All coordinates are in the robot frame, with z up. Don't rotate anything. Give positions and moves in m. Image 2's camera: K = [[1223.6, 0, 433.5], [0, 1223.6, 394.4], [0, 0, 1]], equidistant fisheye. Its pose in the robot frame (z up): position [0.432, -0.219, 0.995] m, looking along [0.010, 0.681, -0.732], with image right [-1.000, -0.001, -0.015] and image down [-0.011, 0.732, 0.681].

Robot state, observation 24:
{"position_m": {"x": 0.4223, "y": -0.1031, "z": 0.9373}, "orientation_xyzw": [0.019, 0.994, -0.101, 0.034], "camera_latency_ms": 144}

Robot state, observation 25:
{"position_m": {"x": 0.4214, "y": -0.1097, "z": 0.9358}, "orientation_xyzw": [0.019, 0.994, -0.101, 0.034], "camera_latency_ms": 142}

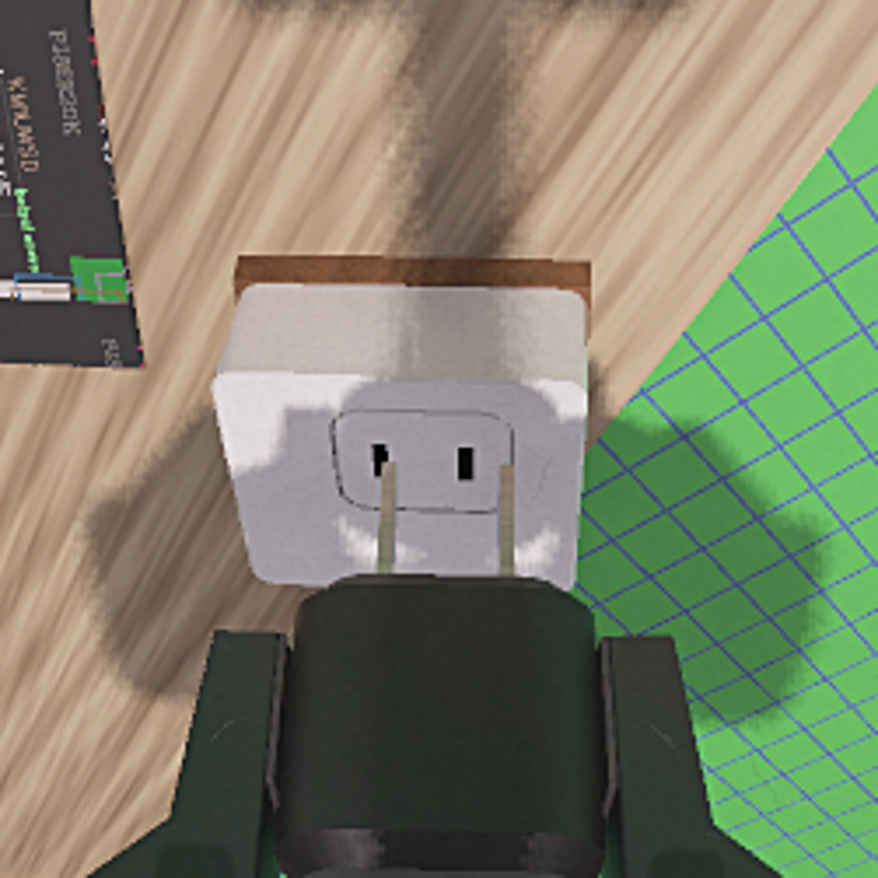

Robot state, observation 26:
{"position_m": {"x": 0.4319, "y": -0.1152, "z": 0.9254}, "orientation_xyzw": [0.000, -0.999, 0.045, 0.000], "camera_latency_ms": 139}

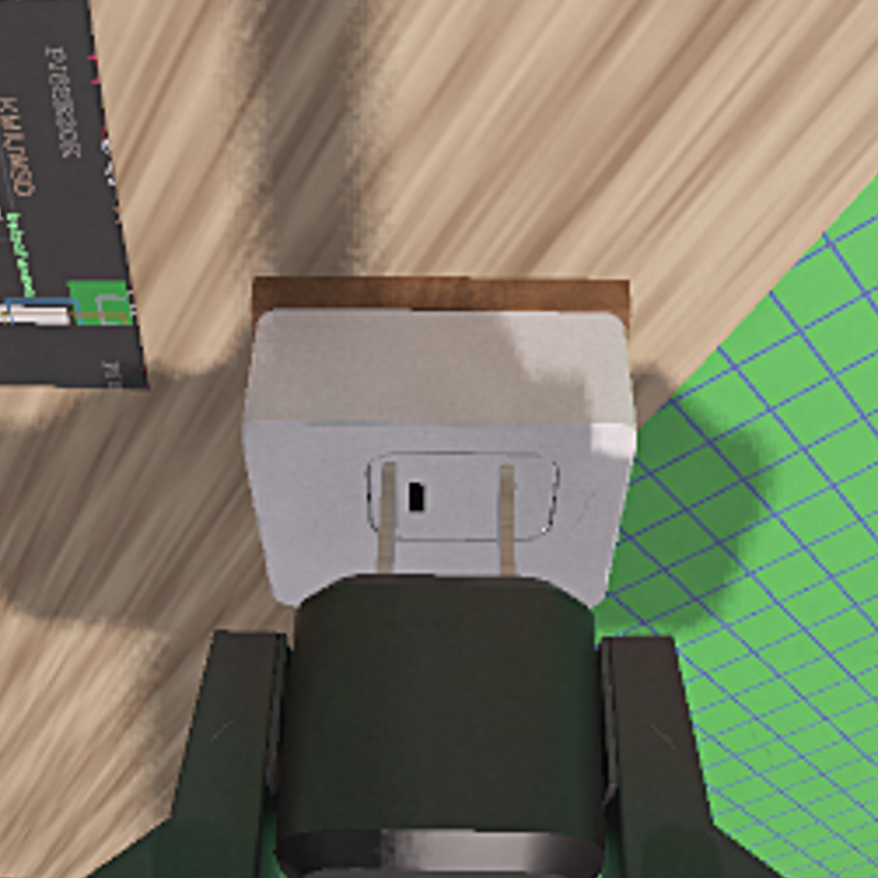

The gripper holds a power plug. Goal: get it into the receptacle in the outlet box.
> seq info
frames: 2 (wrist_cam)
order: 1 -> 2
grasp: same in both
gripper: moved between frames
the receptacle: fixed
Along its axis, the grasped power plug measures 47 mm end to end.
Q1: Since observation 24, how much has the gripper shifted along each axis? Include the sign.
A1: {"x": 0.0096, "y": -0.0121, "z": -0.0119}

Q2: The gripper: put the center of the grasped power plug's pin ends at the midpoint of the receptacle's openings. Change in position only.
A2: {"x": -0.0021, "y": 0.0311, "z": -0.0250}

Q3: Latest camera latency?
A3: 139 ms

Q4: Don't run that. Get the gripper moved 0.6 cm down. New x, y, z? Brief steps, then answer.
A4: Now at {"x": 0.4319, "y": -0.1152, "z": 0.9254}
Move by {"x": 0.0000, "y": 0.0000, "z": -0.0060}
x: 0.4319 + 0.0000 = 0.4319
y: -0.1152 + 0.0000 = -0.1152
z: 0.9254 - 0.0060 = 0.9194
Answer: {"x": 0.4319, "y": -0.1152, "z": 0.9194}
